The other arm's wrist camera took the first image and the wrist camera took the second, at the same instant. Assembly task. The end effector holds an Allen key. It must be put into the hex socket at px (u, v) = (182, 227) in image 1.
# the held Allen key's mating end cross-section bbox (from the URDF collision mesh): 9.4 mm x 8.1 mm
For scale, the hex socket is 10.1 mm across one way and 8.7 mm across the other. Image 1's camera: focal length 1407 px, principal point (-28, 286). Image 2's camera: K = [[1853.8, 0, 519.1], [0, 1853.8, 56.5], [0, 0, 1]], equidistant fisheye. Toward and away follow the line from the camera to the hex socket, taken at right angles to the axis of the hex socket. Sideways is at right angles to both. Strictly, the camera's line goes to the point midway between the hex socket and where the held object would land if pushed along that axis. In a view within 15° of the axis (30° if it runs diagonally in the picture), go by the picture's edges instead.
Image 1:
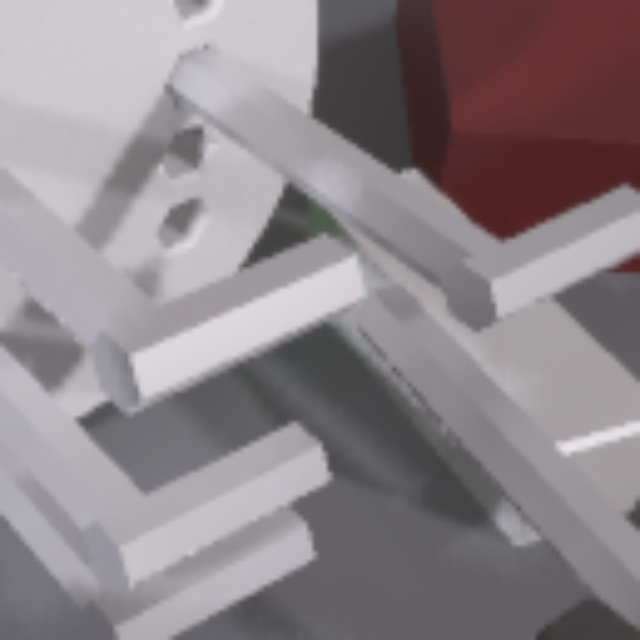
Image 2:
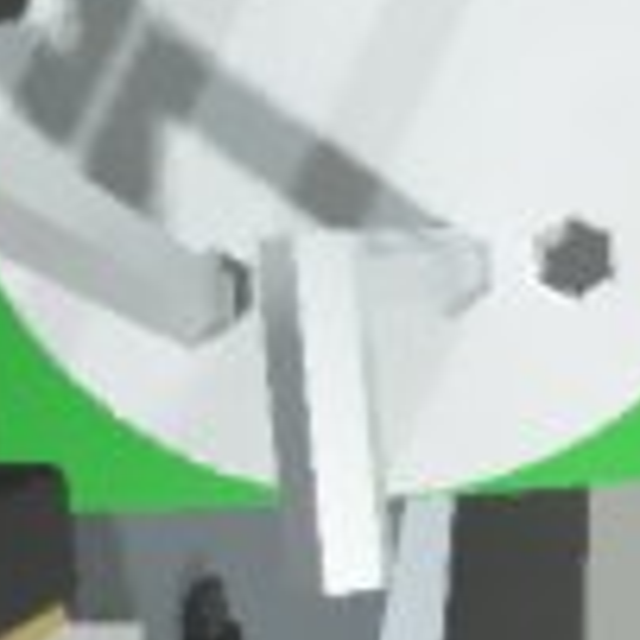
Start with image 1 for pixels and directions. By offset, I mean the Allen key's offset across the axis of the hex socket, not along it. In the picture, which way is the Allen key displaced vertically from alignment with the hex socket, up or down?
Up
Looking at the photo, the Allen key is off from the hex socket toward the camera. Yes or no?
Yes
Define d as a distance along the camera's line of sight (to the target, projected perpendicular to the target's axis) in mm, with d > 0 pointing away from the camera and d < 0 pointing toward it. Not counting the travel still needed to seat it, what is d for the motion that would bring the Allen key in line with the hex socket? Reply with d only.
8.4
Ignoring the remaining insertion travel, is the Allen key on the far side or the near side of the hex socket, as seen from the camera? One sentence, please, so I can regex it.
It is on the near side.
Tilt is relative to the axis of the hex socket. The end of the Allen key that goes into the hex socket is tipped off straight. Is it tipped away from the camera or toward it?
away
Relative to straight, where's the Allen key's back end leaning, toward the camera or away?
It's leaning toward the camera.
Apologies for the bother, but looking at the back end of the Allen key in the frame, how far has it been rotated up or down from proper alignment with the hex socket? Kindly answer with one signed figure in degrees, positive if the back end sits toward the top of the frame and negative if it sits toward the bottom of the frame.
-8°
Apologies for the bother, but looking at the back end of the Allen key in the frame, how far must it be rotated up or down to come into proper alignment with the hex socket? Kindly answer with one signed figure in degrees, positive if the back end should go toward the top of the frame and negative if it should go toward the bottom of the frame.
+8°
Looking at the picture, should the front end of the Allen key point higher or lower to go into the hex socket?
lower
